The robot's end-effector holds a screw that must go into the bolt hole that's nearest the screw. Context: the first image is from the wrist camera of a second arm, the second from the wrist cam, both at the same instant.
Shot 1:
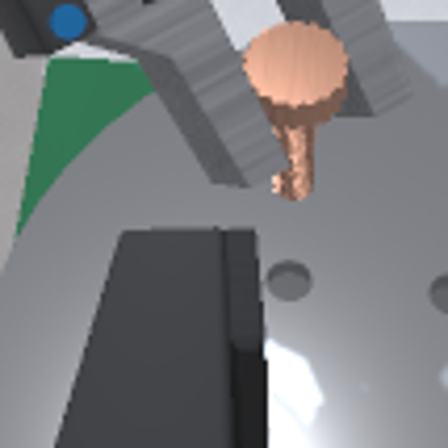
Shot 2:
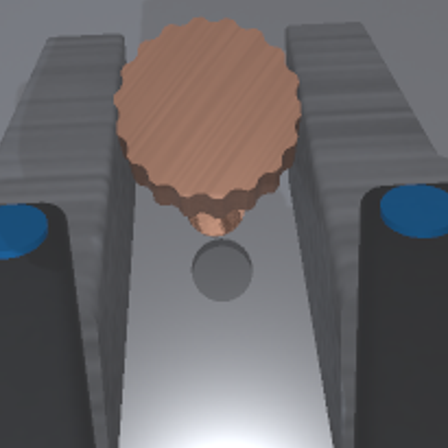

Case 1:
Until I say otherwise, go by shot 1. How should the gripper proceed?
It's lined up and straight, so push it straight in.
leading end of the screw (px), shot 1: [293, 184]
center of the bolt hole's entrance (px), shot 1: [289, 280]
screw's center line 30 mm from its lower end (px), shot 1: [295, 65]
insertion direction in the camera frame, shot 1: [0.05, 0.58, 0.81]
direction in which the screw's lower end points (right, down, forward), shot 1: [0.05, 0.59, 0.81]
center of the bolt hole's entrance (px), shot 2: [222, 269]
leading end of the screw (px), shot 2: [215, 207]
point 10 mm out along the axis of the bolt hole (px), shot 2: [221, 251]
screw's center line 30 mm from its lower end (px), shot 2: [207, 106]
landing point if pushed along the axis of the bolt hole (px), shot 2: [217, 269]
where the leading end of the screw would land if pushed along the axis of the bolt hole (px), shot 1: [292, 279]
